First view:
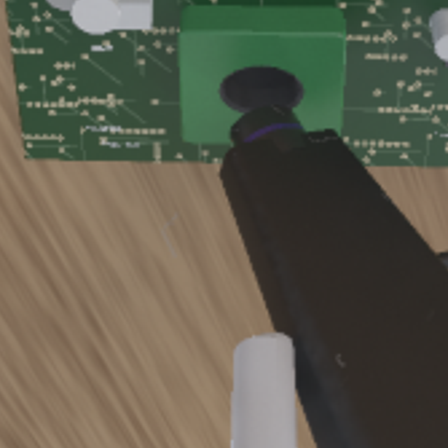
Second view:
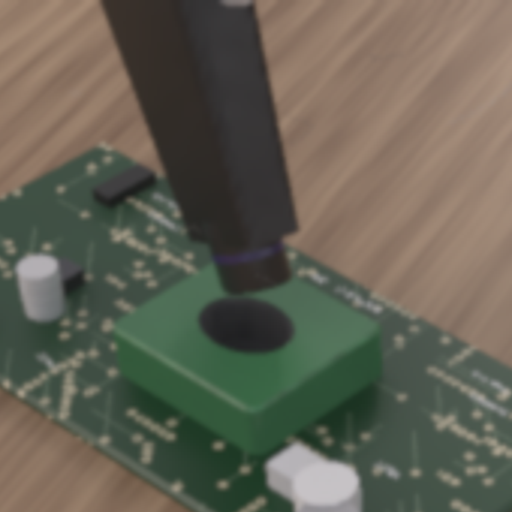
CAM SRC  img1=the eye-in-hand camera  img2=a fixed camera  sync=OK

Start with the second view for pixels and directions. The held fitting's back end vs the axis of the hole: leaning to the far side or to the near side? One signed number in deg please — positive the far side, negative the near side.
25

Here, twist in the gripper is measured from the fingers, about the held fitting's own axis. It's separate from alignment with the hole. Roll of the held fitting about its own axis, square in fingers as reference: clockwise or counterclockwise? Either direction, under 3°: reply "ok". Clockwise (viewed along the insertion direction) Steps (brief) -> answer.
Across its tip, its midline runs from [229, 294] to [285, 274]
Square in the fingers, that would run from [234, 294] to [280, 274]
So it's rolled about 16° clockwise
=> Clockwise

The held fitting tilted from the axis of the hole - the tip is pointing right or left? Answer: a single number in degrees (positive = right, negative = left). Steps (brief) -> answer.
Tip at [257, 284]
30 mm back along its center line: [187, 40]
If it were straight, that would be at [232, 67]
The difference has a component of 41.9 px left
At about 8.62 px/mm, that's 41.9 / 8.62 = 4.9 mm
Its back end leans asin(4.9 / 30) = 9° that way, so its tip points right
=> 9

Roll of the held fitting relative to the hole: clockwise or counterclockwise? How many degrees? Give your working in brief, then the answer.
Across its tip, its midline runs from [229, 294] to [285, 274]
Matched to the hole, that would run from [233, 294] to [281, 274]
So it's rolled about 14° clockwise
=> Clockwise, 14°

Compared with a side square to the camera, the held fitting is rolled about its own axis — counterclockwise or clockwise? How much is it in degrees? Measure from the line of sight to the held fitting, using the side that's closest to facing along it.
Counterclockwise, 23°

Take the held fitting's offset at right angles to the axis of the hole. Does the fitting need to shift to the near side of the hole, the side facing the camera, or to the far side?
near

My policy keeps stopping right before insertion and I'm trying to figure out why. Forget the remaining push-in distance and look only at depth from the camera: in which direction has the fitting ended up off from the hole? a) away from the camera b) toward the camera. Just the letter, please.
a

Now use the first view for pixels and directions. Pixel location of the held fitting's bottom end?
[261, 124]

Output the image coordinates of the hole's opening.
[261, 91]

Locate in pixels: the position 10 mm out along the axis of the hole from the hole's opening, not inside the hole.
[261, 134]

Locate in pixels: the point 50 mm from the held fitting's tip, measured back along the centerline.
[434, 424]

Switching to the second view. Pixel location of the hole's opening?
[246, 324]

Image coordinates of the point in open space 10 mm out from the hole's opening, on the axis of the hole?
[237, 258]

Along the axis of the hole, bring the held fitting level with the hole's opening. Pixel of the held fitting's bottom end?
[261, 315]

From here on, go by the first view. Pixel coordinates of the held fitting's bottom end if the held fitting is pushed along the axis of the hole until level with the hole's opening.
[261, 104]
